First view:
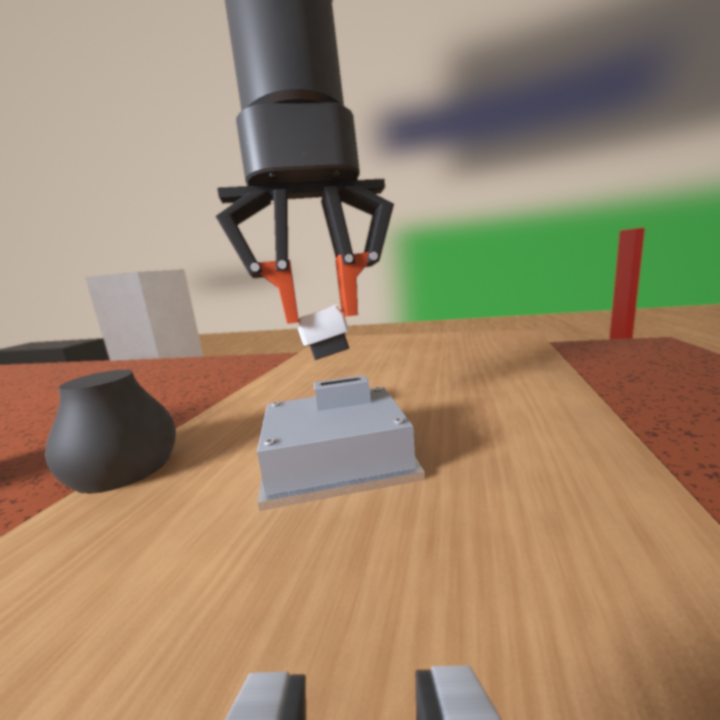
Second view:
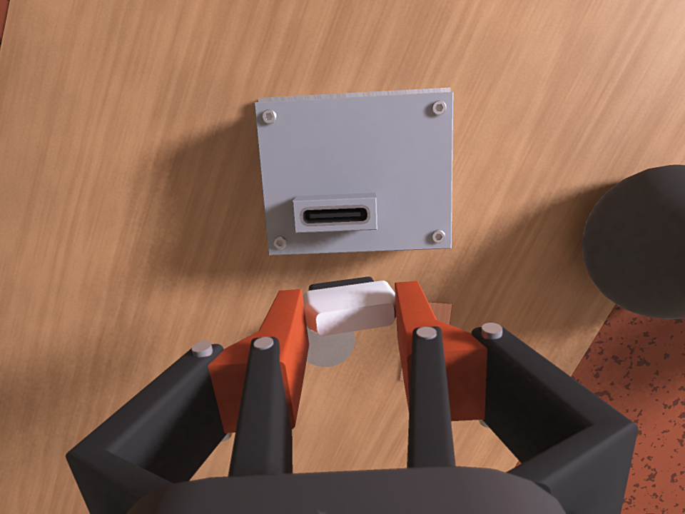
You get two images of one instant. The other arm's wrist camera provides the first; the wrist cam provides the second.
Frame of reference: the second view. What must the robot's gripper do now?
Swing the held part's back end 11 degrees left and 2 degrees toward the top of the picture, pivoting on its leading end. Twist it 2 degrees clockwise, as seen from its back end. Move the held part 2.7 mm left and 23.7 mm toward the top of the picture. Then push it straight in.
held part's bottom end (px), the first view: [332, 354]
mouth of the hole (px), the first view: [340, 381]
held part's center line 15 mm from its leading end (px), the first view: [324, 331]
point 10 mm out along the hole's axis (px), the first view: [338, 365]
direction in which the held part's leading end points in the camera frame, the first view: [0.29, 0.93, 0.24]
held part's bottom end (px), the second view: [341, 286]
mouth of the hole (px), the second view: [335, 215]
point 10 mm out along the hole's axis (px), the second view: [333, 220]
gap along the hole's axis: 11.0 mm
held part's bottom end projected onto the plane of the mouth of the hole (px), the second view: [342, 276]
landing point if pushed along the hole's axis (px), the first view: [334, 370]

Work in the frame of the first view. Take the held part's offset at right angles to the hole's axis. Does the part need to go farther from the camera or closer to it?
Closer to the camera, by 23.6 mm.

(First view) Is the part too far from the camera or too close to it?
Too far from the camera, by 23.6 mm.
